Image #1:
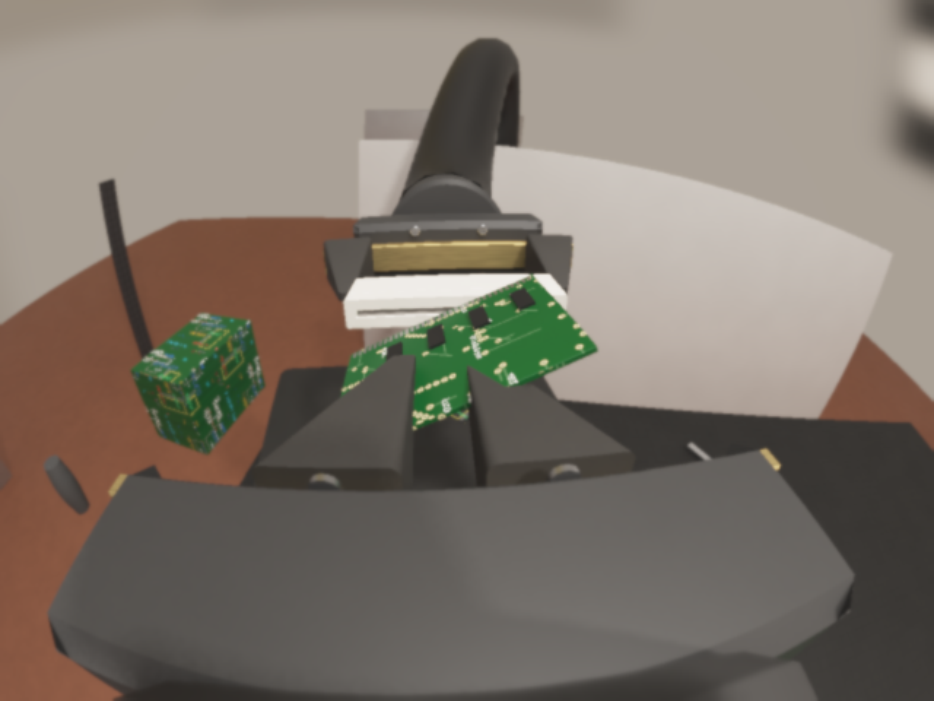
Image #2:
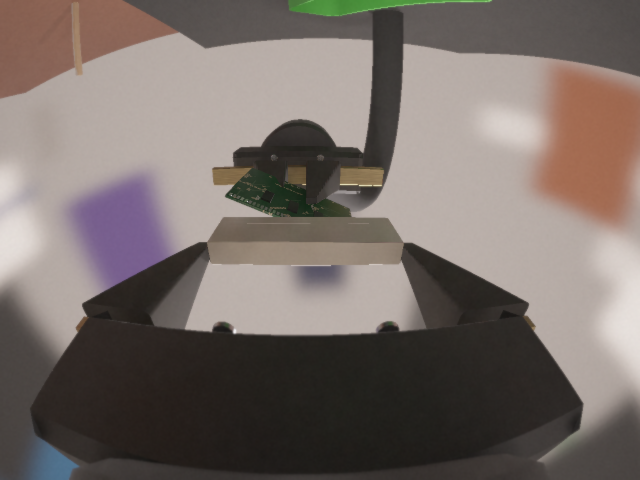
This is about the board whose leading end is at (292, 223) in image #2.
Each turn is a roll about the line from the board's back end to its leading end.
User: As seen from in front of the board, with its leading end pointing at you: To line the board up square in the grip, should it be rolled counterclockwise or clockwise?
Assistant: counterclockwise

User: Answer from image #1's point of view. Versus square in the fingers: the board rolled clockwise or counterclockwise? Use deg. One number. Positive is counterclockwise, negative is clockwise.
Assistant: 22.8

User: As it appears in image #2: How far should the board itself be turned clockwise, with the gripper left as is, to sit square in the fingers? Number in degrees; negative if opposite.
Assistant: -22.8

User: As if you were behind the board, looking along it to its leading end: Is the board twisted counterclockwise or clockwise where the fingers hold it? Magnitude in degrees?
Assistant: 22.8 deg counterclockwise
